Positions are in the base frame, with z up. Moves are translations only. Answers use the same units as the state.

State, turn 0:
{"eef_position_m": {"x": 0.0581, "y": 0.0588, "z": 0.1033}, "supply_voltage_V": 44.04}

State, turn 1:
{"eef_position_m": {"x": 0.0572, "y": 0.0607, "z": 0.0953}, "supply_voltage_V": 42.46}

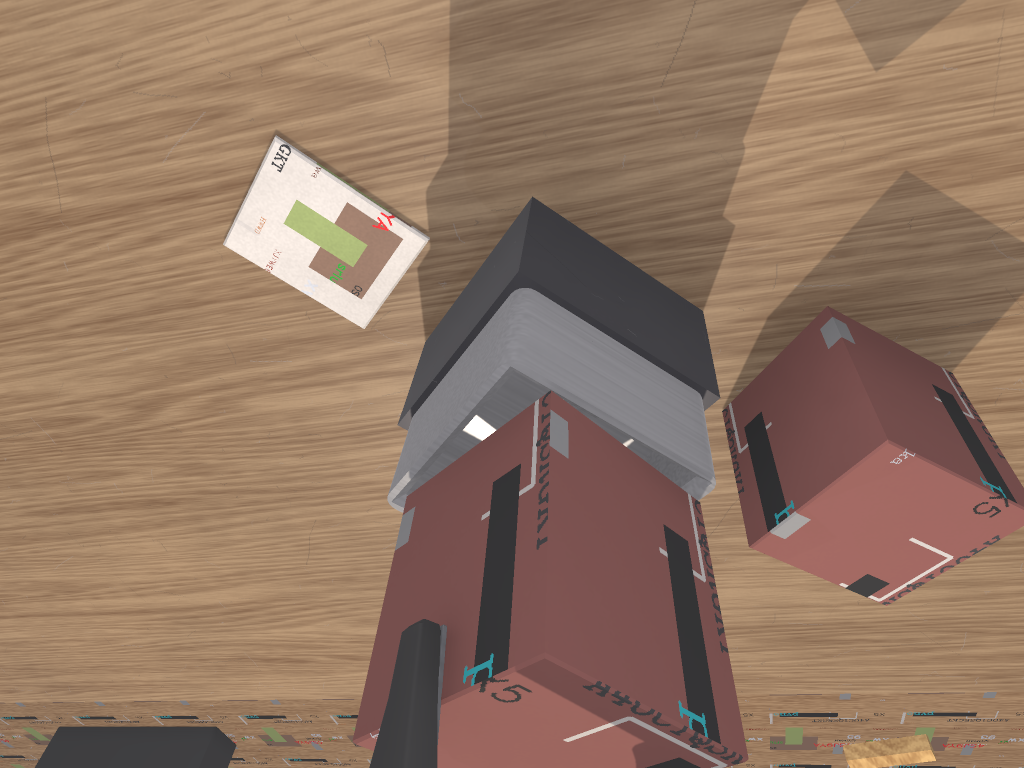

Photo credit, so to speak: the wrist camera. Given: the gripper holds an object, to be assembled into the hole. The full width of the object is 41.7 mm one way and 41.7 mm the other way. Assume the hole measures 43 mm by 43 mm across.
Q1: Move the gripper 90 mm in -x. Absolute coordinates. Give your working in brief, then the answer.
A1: Now at {"x": 0.0572, "y": 0.0607, "z": 0.0953}
Move by {"x": -0.0900, "y": 0.0000, "z": 0.0000}
x: 0.0572 - 0.0900 = -0.0328
y: 0.0607 + 0.0000 = 0.0607
z: 0.0953 + 0.0000 = 0.0953
=> {"x": -0.0328, "y": 0.0607, "z": 0.0953}
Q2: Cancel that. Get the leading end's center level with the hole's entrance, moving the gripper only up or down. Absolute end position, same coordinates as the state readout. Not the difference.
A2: {"x": 0.0572, "y": 0.0607, "z": 0.0939}
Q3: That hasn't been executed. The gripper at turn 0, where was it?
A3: {"x": 0.0581, "y": 0.0588, "z": 0.1033}
